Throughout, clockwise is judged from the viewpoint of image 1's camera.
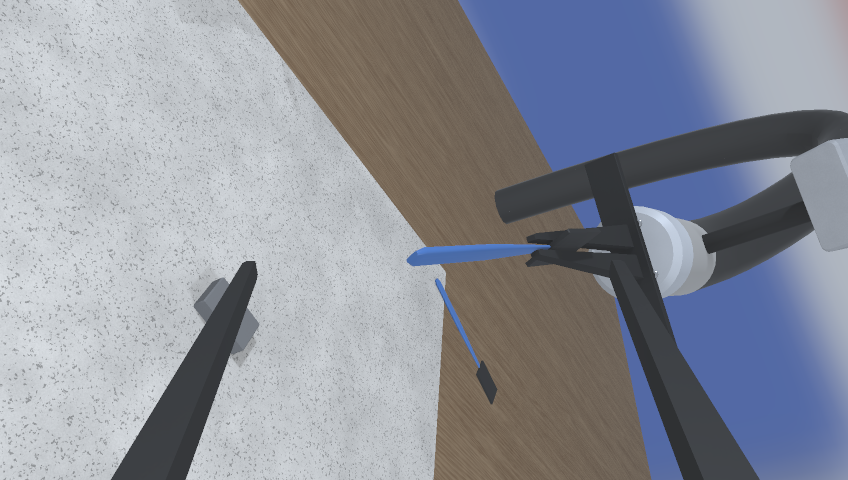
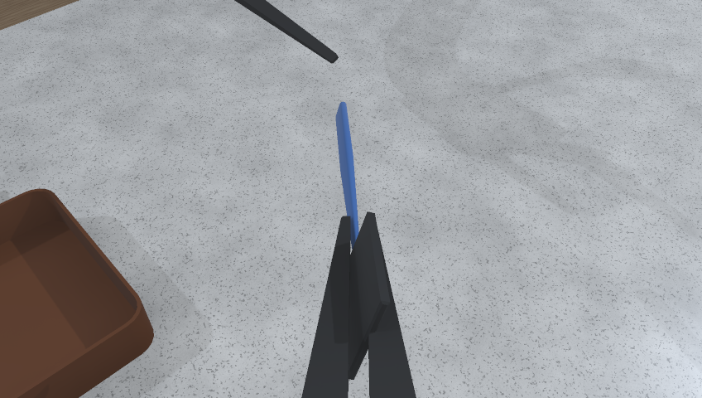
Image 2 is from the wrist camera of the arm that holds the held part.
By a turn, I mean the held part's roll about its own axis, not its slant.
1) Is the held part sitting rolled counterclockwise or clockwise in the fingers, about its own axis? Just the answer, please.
Counterclockwise
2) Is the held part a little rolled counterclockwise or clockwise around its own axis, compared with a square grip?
Counterclockwise
